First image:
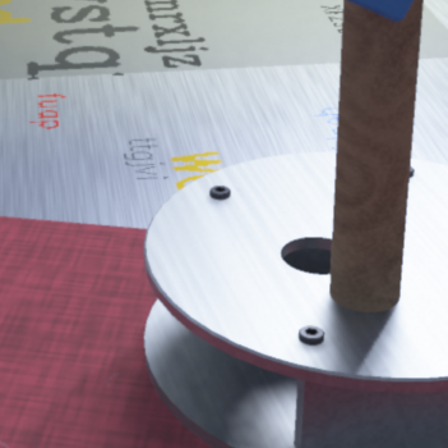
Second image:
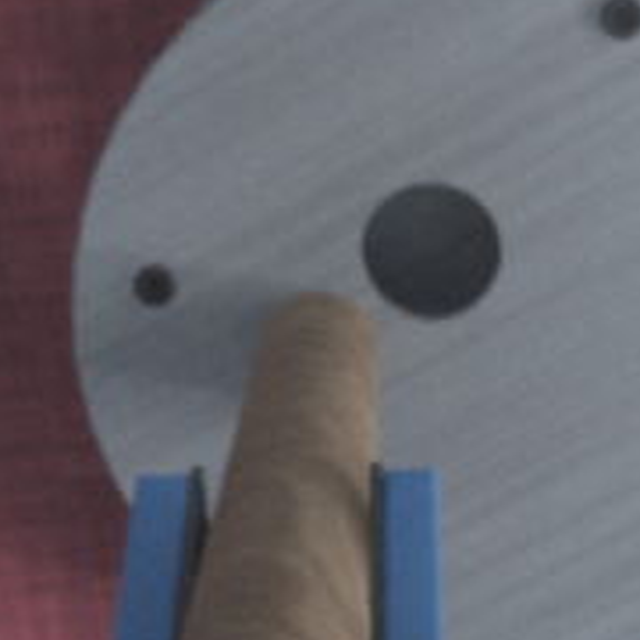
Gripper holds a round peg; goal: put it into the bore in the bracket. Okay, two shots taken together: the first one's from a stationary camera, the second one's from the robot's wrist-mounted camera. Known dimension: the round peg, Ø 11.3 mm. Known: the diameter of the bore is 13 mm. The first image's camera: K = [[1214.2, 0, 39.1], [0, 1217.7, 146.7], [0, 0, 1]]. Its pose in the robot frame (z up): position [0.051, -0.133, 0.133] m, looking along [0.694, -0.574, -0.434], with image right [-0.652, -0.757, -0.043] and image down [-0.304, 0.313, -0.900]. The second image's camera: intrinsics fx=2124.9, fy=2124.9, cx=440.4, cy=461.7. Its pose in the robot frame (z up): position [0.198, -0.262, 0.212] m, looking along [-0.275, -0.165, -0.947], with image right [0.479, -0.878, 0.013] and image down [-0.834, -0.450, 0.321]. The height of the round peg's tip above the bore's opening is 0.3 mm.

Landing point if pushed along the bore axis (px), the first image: (364, 294)

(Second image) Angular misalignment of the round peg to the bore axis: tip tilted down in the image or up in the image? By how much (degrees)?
1° down

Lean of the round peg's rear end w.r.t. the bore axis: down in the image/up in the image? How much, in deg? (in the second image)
1° up

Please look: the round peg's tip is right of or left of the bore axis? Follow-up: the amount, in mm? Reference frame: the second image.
10.4 mm left

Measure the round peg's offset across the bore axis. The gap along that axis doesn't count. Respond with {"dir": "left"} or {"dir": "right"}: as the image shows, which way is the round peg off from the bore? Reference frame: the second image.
{"dir": "left"}
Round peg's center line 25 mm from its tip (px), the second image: (307, 428)

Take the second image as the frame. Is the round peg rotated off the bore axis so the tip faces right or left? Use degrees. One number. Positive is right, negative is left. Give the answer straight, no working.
0
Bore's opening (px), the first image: (318, 255)
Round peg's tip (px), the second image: (318, 350)
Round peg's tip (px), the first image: (364, 293)
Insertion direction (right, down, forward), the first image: [0.04, 0.90, 0.43]
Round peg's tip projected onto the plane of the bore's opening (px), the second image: (318, 349)
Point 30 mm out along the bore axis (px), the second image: (434, 340)
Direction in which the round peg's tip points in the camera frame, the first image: [0.06, 0.90, 0.42]

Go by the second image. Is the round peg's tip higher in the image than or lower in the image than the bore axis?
Lower

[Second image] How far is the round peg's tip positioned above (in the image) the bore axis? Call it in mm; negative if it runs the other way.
-9.1
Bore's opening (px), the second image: (431, 252)
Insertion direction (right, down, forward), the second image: [-0.01, -0.32, 0.95]
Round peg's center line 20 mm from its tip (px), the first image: (371, 184)
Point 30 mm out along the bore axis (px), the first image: (328, 96)
